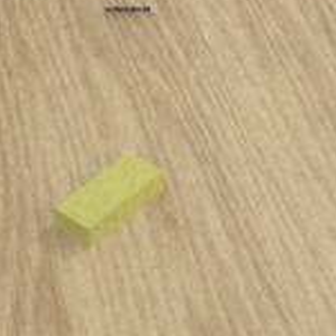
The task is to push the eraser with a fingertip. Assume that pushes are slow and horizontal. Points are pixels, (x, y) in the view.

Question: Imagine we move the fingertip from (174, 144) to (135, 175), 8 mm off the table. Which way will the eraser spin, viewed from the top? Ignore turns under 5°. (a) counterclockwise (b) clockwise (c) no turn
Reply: c

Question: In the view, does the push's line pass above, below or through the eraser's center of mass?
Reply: Through it

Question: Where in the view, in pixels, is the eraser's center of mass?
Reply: (110, 198)

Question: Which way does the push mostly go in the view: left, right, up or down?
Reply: left
